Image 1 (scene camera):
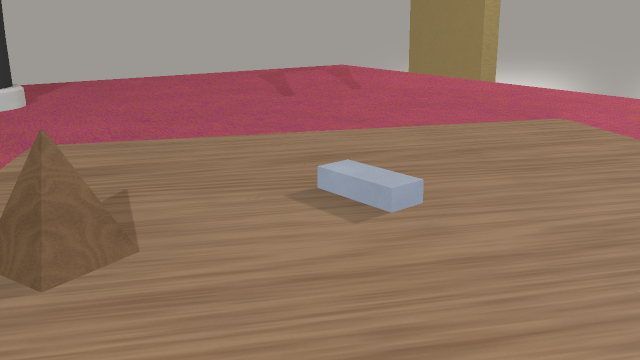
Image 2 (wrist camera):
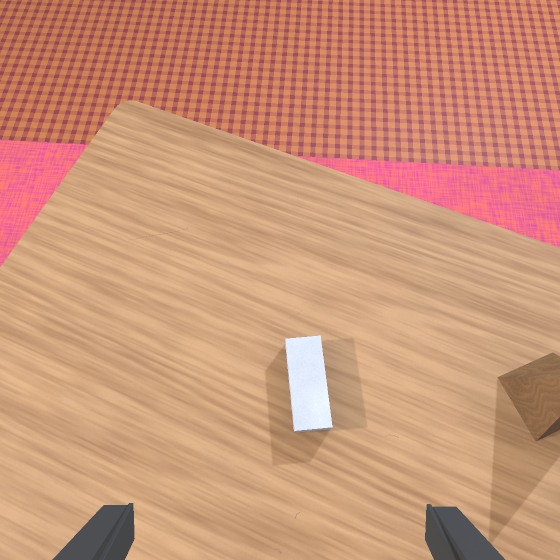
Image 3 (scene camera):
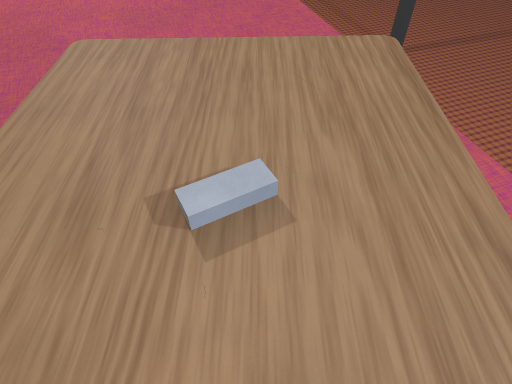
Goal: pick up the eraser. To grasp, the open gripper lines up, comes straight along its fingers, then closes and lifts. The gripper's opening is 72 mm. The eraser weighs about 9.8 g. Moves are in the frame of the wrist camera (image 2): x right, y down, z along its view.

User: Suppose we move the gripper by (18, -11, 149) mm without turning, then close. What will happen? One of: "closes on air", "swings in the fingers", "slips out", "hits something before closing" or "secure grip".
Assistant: closes on air
